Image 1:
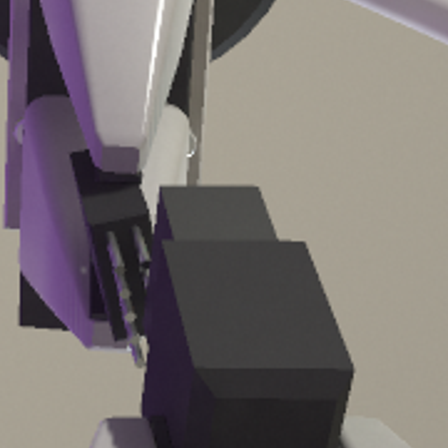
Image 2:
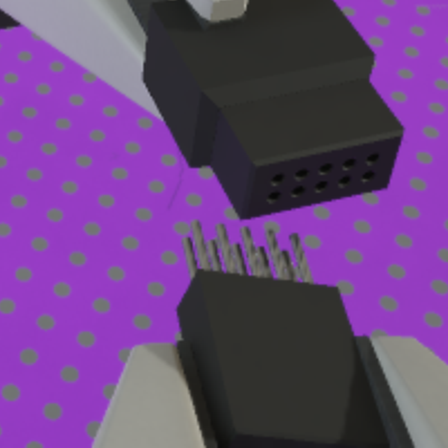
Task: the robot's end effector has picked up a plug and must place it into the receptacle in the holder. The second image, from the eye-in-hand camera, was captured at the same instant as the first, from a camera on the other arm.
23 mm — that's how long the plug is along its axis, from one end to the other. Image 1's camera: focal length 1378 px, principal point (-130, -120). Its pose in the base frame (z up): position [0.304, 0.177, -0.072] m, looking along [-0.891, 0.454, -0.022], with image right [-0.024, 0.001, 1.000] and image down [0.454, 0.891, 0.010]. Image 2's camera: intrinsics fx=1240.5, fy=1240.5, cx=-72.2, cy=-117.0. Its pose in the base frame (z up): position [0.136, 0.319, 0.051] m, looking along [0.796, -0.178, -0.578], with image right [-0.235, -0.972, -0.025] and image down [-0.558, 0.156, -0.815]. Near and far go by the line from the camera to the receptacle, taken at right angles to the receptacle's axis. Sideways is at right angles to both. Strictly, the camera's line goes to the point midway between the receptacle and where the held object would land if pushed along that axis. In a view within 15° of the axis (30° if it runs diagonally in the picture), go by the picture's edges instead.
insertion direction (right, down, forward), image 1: [-0.01, 0.45, -0.89]
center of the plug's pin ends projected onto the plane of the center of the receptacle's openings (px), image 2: (231, 222)
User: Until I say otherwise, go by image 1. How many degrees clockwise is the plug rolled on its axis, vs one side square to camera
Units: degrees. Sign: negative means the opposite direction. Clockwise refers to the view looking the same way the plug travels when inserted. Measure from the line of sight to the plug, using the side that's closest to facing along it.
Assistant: -5
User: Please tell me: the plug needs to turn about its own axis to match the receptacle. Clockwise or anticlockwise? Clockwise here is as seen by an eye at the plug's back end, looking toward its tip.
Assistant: anticlockwise
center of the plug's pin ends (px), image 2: (240, 238)
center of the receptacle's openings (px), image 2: (323, 178)
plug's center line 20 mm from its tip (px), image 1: (111, 212)
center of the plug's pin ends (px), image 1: (143, 314)
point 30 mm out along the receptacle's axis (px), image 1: (143, 63)
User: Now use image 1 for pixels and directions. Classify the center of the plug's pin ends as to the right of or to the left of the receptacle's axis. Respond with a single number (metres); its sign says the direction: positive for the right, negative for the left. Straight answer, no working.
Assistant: -0.0062
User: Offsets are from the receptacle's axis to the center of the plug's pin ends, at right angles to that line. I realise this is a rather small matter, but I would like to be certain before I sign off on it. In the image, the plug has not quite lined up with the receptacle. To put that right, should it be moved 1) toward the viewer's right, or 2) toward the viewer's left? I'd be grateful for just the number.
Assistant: 1
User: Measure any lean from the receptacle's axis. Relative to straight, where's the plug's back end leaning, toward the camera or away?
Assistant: It's leaning away from the camera.
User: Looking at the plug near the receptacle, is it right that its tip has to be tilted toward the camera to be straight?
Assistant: No
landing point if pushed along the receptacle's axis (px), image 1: (146, 330)
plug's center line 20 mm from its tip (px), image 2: (292, 431)
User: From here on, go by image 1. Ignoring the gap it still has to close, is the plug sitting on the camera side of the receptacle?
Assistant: No
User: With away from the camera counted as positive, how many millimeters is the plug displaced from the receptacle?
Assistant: 7.9 mm
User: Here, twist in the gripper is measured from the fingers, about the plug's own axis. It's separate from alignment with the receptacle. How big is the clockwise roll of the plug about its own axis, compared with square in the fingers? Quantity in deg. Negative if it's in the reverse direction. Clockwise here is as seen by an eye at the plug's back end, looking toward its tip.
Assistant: 14
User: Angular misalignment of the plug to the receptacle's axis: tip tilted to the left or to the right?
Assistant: right
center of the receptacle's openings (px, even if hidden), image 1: (198, 253)
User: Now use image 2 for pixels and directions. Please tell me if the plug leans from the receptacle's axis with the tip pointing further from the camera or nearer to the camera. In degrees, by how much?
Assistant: further, 6 degrees
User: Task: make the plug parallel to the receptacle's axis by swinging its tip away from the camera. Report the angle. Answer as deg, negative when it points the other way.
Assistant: -6
